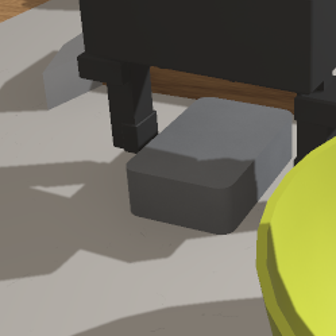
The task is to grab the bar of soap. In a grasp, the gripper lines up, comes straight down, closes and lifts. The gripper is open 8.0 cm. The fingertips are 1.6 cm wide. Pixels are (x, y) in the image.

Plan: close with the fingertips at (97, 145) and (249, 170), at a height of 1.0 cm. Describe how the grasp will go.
A finger hits the bar of soap on the way in.
